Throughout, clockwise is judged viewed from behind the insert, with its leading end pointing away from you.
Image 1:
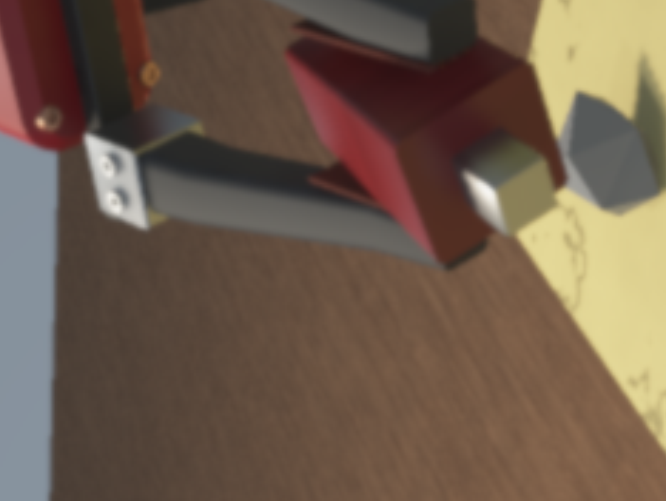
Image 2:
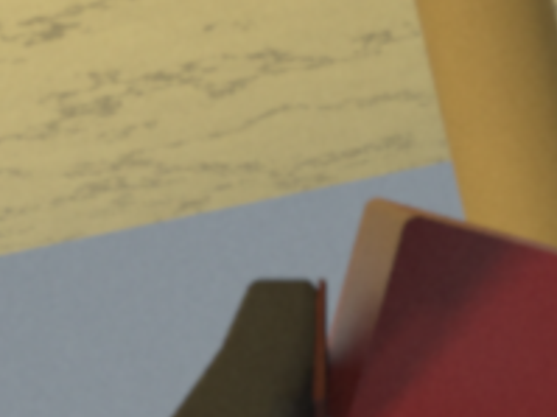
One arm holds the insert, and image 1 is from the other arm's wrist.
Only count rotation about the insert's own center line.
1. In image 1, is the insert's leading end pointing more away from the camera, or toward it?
Toward
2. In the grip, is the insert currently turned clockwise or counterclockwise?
Clockwise
